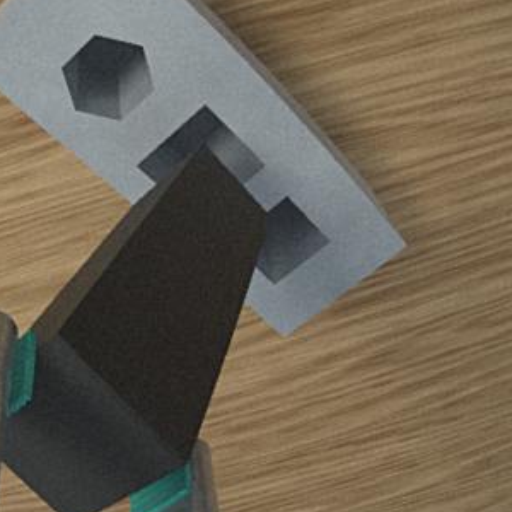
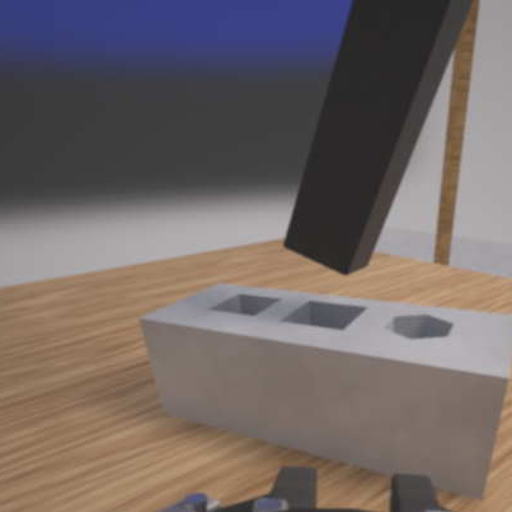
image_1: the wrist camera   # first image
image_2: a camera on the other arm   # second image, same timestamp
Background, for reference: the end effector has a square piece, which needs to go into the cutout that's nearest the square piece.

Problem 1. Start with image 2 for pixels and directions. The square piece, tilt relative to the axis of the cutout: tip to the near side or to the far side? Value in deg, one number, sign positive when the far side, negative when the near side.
1
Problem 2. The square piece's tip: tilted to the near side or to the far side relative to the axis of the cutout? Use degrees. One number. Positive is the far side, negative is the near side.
1
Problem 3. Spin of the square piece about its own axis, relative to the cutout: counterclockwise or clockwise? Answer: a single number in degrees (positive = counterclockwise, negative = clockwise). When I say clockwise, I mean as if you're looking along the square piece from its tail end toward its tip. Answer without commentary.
2
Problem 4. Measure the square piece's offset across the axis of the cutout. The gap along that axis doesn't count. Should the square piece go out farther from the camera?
No
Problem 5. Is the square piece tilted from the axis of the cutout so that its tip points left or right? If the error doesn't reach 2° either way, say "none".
Left
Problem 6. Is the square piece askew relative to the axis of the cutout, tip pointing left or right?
Left
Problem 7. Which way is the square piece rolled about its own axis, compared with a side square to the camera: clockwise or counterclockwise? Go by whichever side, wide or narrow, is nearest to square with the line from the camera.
Clockwise
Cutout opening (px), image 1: [201, 165]
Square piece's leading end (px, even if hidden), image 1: [202, 209]
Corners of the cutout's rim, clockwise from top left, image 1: [136, 165], [205, 104], [266, 165], [198, 221]
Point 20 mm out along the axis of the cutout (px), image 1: [208, 190]
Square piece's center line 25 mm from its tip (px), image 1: [186, 235]
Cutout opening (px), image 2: [324, 314]
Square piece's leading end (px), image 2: [327, 258]
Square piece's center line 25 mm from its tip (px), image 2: [344, 207]
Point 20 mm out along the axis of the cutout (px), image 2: [323, 276]
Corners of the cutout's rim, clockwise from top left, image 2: [278, 321], [309, 300], [368, 307], [343, 330]
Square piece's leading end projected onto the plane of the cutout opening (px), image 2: [328, 311]
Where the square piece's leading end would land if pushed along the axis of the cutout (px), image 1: [193, 173]
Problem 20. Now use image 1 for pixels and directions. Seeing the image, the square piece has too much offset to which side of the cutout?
The left
